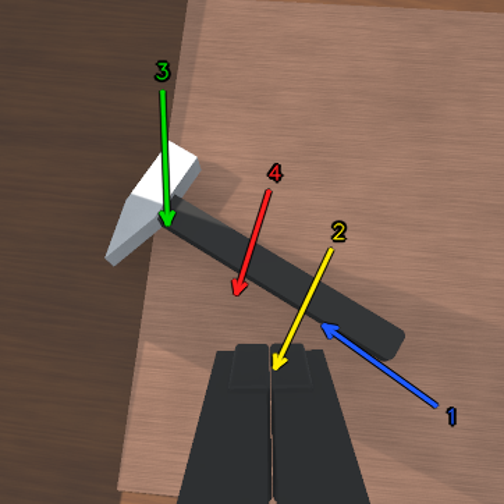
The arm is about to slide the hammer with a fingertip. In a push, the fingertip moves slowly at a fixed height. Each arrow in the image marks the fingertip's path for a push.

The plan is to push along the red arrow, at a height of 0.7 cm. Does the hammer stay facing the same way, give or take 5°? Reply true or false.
false
